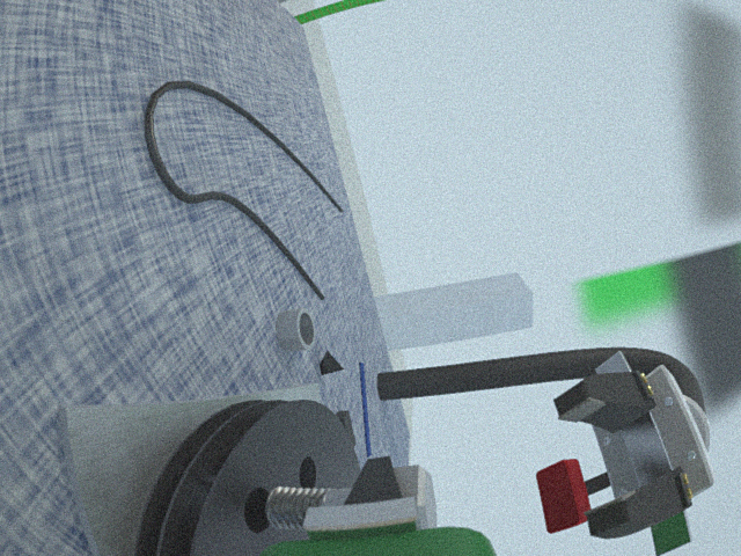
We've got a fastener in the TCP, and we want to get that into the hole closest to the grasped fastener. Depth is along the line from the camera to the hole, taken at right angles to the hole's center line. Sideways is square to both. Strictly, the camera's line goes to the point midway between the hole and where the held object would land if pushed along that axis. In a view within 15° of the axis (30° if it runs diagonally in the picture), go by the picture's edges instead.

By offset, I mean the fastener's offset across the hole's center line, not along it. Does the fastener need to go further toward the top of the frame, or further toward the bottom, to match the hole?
Further toward the bottom
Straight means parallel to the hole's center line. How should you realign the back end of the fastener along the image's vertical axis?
Tilt it down
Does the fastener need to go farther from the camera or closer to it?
Closer to the camera, by 2.5 mm.
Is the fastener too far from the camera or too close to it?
Too far from the camera, by 2.5 mm.
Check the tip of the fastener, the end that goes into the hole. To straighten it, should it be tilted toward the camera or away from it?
Toward the camera
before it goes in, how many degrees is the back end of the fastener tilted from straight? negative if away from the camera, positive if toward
+2.7°
